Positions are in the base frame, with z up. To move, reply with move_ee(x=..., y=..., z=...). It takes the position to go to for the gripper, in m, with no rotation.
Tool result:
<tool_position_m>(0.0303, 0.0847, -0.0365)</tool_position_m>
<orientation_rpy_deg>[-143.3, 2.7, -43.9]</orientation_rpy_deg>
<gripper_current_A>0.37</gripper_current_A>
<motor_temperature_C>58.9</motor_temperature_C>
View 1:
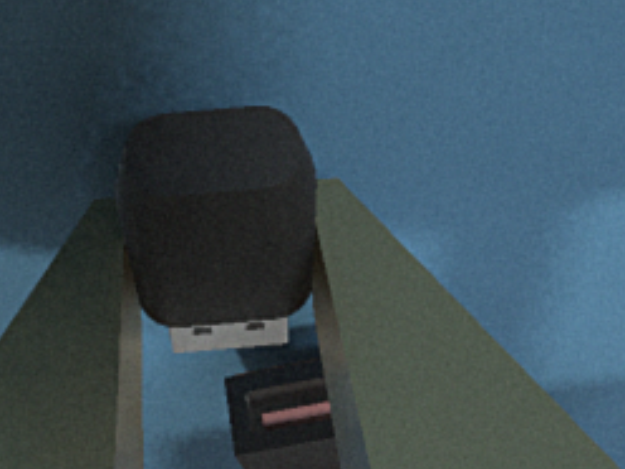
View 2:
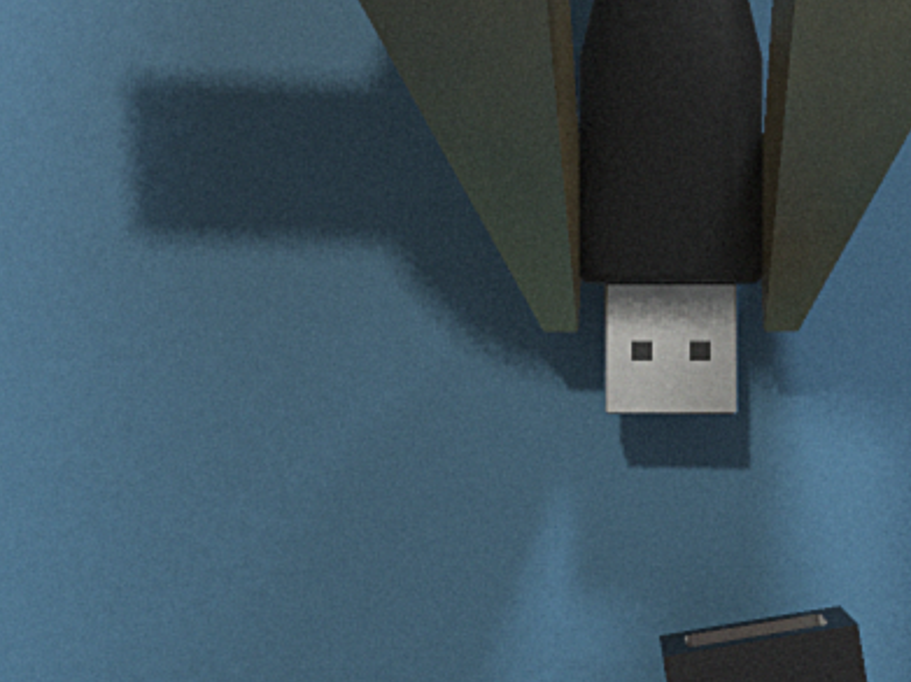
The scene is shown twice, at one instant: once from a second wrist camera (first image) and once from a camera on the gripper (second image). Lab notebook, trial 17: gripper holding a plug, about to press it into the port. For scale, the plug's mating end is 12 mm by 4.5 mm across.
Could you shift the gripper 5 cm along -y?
move_ee(x=0.0303, y=0.0347, z=-0.0365)
